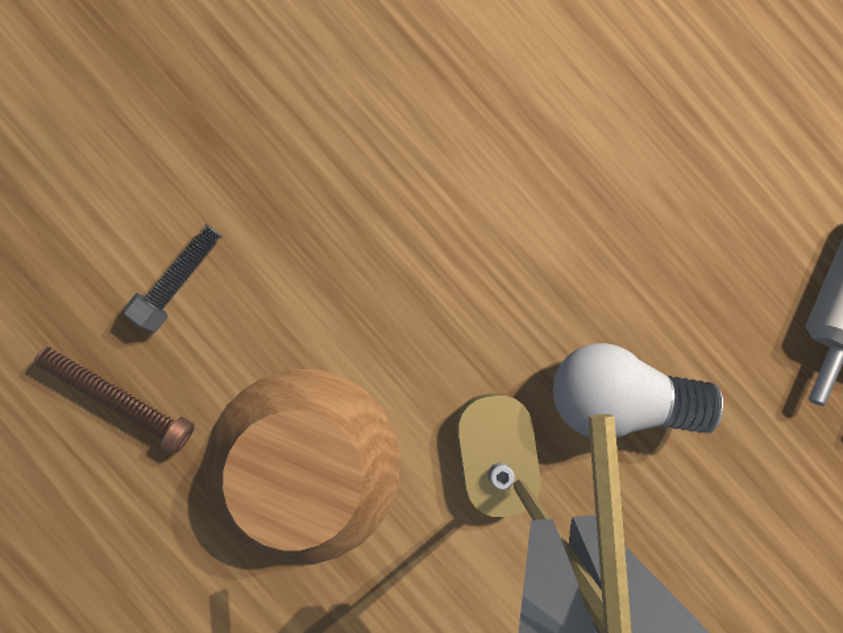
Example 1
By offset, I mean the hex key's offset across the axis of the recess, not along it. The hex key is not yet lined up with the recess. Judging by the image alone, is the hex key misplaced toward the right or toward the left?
Toward the right
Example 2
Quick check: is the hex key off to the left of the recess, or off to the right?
It's off to the right.
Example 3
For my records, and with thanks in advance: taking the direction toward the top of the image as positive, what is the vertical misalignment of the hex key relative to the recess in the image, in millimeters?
-1.9 mm
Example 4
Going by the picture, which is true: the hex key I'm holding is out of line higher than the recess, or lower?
lower
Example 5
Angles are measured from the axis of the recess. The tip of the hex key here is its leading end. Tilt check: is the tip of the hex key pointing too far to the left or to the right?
right
